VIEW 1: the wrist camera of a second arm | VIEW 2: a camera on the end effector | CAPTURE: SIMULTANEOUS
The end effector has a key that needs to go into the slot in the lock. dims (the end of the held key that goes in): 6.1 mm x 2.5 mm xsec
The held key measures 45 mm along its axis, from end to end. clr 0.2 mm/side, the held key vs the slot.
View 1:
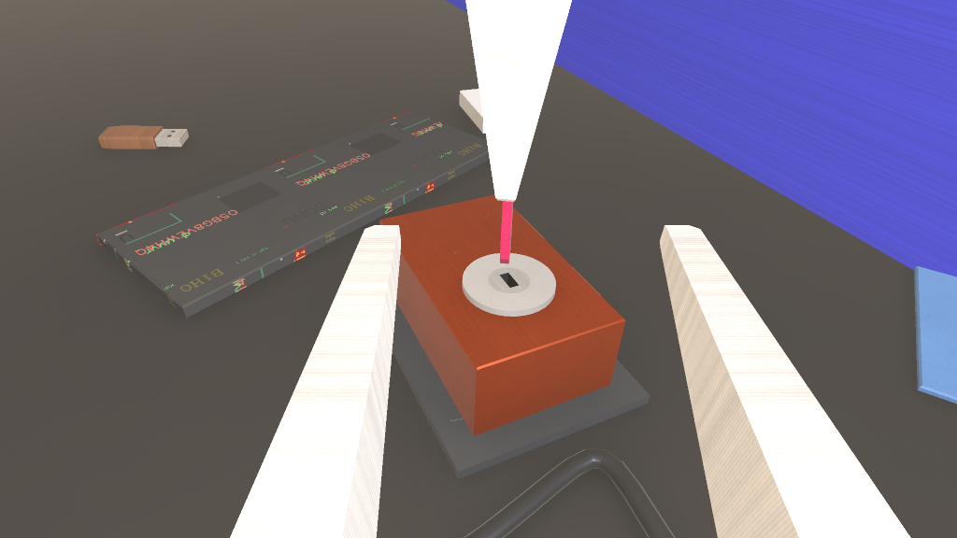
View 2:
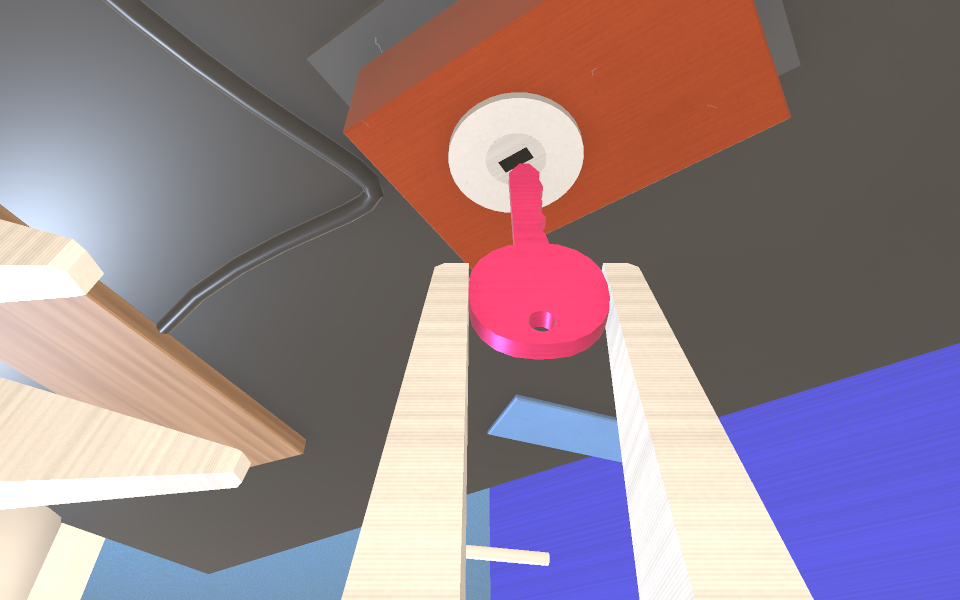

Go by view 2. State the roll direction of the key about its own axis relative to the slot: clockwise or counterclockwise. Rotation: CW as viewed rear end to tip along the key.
clockwise

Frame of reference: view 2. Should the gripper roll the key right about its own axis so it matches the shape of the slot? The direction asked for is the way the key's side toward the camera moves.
no

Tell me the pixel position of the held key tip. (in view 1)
[504, 261]

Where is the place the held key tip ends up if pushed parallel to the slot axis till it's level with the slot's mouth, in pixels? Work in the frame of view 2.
[522, 152]

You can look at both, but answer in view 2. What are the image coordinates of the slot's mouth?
[515, 160]

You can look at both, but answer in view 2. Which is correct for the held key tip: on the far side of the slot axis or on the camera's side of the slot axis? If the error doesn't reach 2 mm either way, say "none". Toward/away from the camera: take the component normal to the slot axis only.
none

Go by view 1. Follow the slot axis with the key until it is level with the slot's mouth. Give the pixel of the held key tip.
[503, 276]

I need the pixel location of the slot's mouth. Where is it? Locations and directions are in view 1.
[509, 280]

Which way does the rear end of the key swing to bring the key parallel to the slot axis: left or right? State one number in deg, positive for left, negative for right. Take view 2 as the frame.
1

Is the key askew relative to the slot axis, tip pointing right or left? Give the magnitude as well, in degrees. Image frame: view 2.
1 deg left

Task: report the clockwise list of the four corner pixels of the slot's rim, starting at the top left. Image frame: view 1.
[499, 274], [508, 272], [519, 285], [509, 288]

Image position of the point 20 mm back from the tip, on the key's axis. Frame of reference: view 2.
[531, 237]

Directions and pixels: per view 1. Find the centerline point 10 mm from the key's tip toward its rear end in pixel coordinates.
[506, 232]

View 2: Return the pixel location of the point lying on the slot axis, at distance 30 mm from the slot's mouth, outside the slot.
[522, 263]

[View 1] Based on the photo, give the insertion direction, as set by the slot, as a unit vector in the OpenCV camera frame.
[-0.03, 0.80, 0.60]

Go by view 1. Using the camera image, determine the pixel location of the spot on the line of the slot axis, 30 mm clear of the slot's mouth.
[516, 188]

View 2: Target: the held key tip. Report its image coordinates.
[524, 169]

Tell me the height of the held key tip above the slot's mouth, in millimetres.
5.5

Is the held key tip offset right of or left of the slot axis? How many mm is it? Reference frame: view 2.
1.5 mm right

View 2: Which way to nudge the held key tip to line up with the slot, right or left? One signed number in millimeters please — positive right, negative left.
-1.5
